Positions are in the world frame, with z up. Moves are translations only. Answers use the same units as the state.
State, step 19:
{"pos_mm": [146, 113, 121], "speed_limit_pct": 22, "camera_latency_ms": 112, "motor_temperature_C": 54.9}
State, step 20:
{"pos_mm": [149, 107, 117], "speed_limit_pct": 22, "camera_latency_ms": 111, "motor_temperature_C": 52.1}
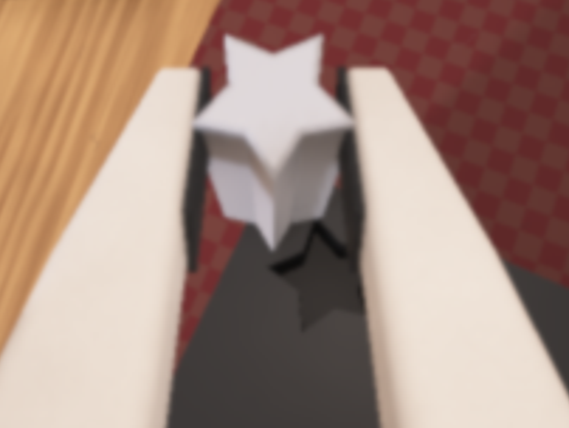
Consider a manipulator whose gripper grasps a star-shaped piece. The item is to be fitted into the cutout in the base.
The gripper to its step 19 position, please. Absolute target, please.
[146, 113, 121]
